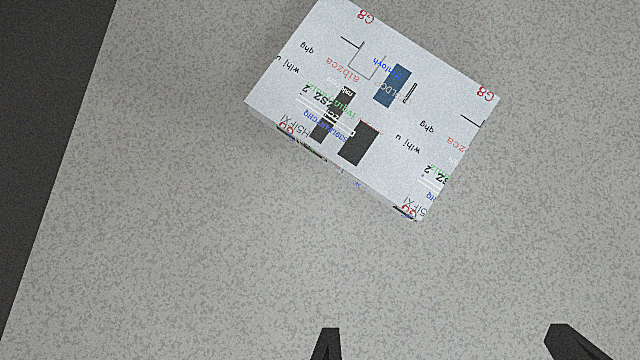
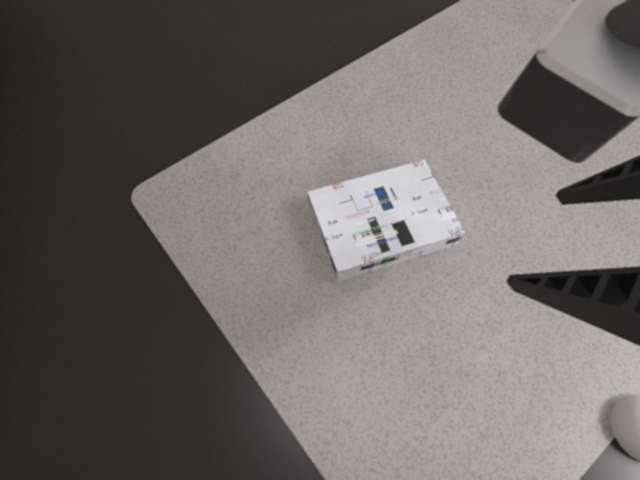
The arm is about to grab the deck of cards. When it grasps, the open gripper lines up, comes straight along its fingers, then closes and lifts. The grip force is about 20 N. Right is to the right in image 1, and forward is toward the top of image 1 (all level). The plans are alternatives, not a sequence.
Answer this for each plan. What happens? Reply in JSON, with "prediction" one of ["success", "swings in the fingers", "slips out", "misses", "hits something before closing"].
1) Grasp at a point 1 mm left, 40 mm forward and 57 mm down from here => {"prediction": "slips out"}
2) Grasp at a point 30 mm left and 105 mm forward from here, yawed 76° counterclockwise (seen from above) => {"prediction": "misses"}
